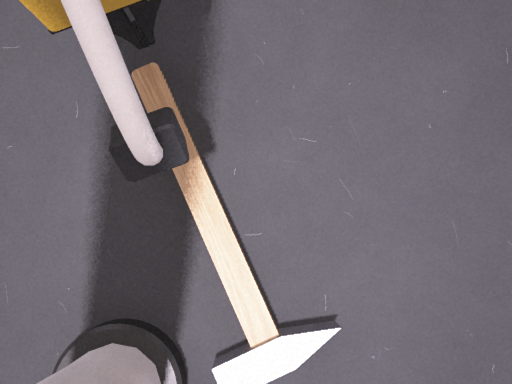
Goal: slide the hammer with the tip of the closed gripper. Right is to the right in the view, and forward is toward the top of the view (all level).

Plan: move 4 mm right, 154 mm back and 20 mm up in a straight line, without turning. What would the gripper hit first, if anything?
The hammer
